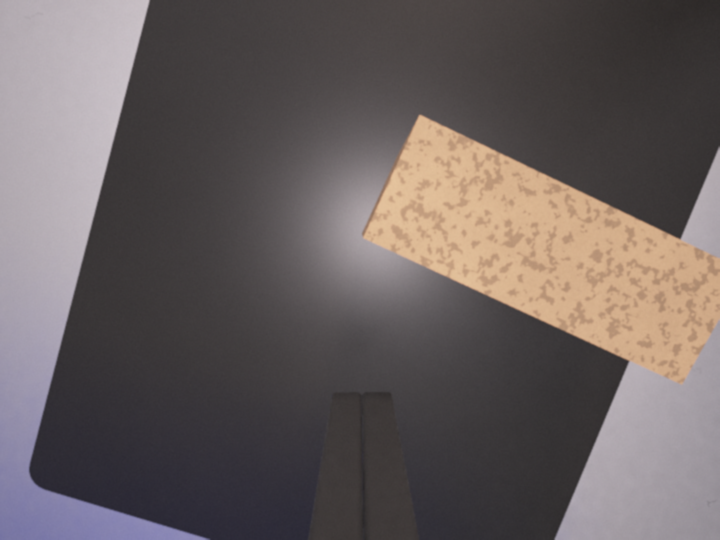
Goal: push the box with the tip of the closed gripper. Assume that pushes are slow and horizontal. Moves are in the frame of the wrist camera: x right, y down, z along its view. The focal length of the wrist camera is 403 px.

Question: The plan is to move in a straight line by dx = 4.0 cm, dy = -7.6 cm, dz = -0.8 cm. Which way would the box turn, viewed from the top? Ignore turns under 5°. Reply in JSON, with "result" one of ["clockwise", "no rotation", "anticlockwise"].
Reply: {"result": "clockwise"}

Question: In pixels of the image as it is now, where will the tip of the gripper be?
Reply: (470, 209)

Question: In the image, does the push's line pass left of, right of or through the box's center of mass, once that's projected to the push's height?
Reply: Left of it

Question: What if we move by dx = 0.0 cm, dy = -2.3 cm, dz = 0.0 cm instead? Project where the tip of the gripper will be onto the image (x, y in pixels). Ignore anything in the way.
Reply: (361, 347)

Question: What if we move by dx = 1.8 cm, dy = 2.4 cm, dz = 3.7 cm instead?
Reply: (398, 430)

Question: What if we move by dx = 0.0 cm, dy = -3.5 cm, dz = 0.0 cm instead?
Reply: (361, 315)

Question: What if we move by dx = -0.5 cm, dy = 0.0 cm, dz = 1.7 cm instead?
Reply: (350, 393)

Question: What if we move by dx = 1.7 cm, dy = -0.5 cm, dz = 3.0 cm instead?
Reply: (398, 374)

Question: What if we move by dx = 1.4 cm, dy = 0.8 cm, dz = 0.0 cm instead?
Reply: (397, 428)
